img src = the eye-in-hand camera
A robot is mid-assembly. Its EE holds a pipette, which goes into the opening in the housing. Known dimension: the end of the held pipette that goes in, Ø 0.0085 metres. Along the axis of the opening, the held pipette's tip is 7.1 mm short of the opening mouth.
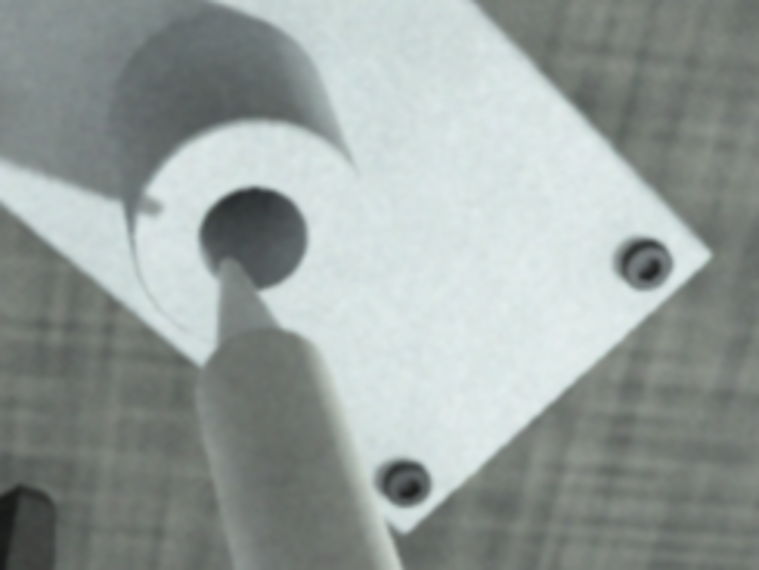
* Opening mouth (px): (253, 239)
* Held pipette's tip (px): (228, 266)
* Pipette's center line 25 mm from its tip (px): (266, 395)
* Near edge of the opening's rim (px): (239, 188)
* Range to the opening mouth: 21.7 cm
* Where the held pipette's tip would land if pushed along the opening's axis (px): (219, 231)
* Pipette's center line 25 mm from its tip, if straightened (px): (265, 406)
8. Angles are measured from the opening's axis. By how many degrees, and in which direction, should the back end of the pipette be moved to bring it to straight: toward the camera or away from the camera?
2.3°, away from the camera
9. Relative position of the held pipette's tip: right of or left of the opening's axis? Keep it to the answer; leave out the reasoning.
Left
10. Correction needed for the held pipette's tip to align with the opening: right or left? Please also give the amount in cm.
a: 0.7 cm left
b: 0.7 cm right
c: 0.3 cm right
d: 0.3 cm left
c
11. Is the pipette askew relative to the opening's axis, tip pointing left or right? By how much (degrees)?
0.6 degrees left
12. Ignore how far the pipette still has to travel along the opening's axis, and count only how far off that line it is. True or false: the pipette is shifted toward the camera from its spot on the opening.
True
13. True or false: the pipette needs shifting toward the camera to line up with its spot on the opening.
False
